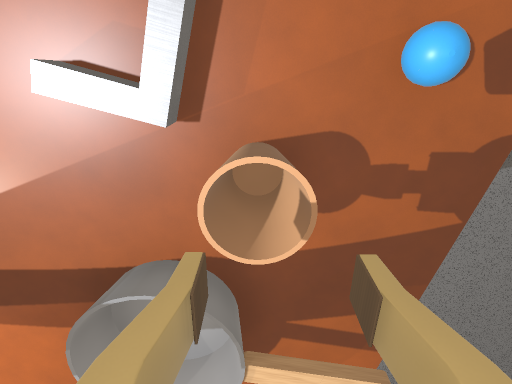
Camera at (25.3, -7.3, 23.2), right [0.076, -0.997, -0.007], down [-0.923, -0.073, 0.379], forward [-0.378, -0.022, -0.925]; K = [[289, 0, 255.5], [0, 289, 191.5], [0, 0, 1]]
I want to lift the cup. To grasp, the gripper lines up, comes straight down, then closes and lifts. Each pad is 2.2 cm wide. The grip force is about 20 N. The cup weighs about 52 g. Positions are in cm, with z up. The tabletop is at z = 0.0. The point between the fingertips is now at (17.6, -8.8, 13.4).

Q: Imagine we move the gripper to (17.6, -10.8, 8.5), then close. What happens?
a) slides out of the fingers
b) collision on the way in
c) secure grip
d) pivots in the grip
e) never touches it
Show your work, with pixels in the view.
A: Open fingertips: (256, 221) and (360, 223)
Their height above the table: 8.5 cm
Way in: clear.
Between the pads: nothing. They close 0.3 cm short of it.
Answer: e

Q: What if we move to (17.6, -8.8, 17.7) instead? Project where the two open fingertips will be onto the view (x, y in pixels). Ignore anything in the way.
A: (182, 373) and (398, 376)

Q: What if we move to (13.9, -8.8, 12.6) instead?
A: (208, 325) and (332, 327)
